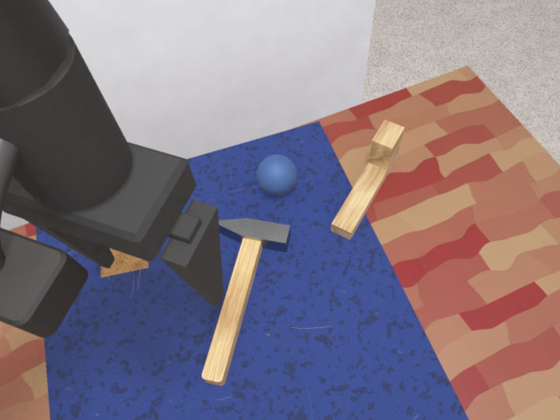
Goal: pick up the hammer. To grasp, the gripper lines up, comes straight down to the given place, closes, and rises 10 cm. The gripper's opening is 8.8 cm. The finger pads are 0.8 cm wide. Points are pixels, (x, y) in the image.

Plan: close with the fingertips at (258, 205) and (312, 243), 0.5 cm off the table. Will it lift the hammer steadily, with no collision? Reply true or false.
false
